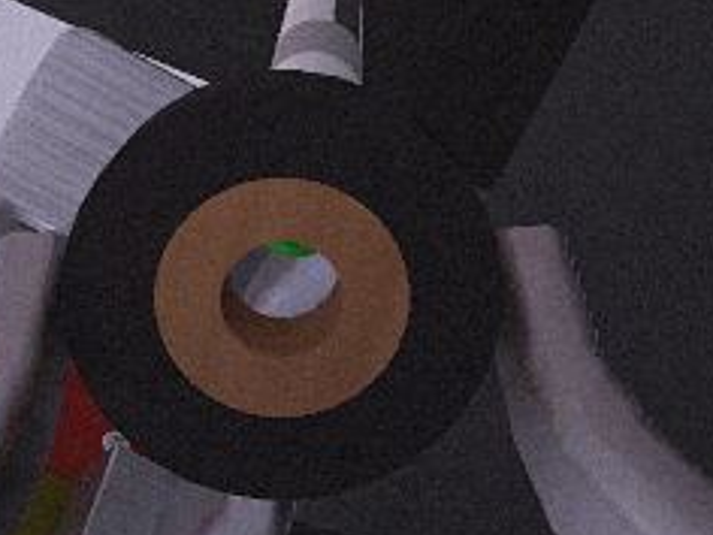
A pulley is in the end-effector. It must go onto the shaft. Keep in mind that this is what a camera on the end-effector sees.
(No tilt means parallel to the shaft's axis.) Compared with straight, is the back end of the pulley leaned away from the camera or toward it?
Toward the camera
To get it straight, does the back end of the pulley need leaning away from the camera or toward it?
Away from the camera
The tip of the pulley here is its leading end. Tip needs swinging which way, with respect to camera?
Toward the camera.
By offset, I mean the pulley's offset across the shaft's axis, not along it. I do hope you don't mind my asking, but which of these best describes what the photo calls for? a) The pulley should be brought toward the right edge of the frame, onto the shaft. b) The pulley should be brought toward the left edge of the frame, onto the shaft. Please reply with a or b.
a
